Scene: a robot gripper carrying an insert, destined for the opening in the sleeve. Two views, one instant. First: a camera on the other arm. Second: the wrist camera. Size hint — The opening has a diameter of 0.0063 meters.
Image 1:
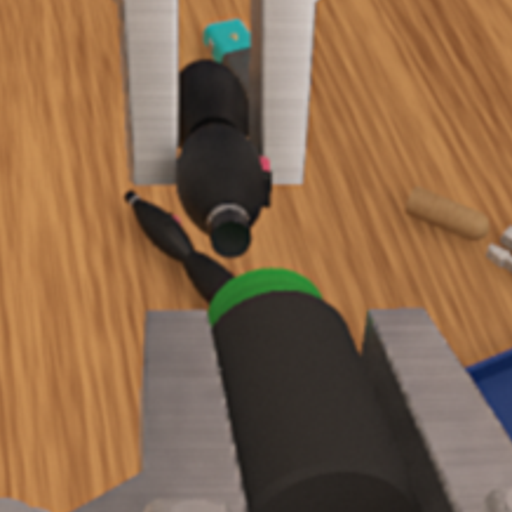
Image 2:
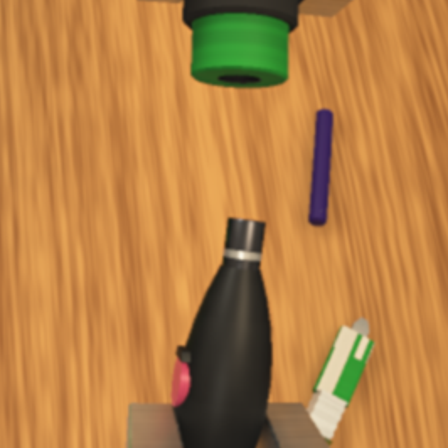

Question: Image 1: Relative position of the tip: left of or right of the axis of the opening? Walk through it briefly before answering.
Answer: Tip at (231, 239), opening at (266, 320)
Gap along the axis ≈ 20.7 mm
Pushed straight in, it lands at (252, 315)
Its miss has a component of 12.2 px left
Scale that way ≈ 8.38 px/mm
Offset = 12.2 / 8.38 = 1.5 mm
Final answer: Left
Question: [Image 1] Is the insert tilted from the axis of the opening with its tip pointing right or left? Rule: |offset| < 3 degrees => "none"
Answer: none
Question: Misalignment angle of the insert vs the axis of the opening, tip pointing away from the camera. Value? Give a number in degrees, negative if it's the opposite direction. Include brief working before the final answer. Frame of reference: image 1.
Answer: Tip at (231, 239)
50 mm back along its center line: (212, 133)
If it were straight, that would be at (195, 112)
The difference has a component of 24.6 px farther from the camera
At about 5.41 px/mm, that's 24.6 / 5.41 = 4.5 mm
Its rear end leans asin(4.5 / 50) = 5° that way, so its tip points closer to the camera
Final answer: -5
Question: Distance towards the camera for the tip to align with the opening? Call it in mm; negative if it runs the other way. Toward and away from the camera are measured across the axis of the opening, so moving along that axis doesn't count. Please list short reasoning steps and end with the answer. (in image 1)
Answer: Image 1: tip at (231, 239), opening at (266, 320)
Image 2: tip at (246, 219), opening at (239, 79)
Let g be the gap along the axis, d the offset away from image 1's camera, and s the offset to the right in image 1
s ≈ -1.5 mm
In image 1 it looks 11.7 mm out along the axis: 0.52 g - 0.86 d - 0.01 s = 11.7
In image 2 it looks 20.2 mm out along the axis: 0.98 g + 0.17 d - 0.1 s = 20.2
Solving: g = 20.7 mm, d = -1.1 mm
Final answer: -1.1
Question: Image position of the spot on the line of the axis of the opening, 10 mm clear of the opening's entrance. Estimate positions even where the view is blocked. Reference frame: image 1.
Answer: (254, 281)
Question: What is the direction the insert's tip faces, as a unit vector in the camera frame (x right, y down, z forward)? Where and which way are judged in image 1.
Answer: [-0.05, 0.23, -0.97]
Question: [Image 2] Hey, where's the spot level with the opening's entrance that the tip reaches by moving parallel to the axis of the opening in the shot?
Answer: (251, 79)
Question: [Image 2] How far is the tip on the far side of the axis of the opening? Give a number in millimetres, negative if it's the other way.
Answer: -0.2
